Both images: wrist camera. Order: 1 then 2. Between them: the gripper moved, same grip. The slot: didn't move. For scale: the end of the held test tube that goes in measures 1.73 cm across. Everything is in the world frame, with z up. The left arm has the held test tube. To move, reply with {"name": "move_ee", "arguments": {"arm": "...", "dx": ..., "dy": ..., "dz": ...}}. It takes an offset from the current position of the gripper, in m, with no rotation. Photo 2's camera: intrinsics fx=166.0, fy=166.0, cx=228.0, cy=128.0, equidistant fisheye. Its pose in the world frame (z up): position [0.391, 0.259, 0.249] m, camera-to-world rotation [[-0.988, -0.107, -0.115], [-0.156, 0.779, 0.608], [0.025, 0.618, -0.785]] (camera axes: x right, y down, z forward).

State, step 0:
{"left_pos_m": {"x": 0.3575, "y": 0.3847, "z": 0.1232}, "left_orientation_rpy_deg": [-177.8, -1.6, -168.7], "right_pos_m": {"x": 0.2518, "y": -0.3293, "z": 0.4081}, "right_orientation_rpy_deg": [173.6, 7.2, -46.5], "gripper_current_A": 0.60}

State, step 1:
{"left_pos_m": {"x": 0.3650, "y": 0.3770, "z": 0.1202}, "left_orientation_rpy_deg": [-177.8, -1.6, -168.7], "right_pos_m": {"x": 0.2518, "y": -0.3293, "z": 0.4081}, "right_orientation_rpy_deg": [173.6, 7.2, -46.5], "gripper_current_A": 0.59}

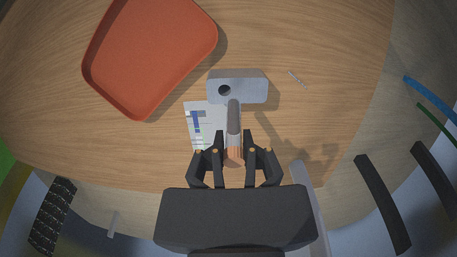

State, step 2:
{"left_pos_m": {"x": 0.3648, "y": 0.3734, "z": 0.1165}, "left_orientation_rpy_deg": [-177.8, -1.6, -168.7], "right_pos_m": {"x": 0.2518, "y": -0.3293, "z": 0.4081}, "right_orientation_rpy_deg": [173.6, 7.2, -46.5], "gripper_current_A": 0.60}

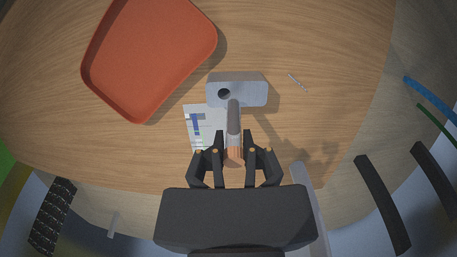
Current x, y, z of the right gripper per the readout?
{"x": 0.2518, "y": -0.3293, "z": 0.4081}
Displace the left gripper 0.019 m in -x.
{"name": "move_ee", "arguments": {"arm": "left", "dx": -0.0190, "dy": 0.0000, "dz": 0.0000}}
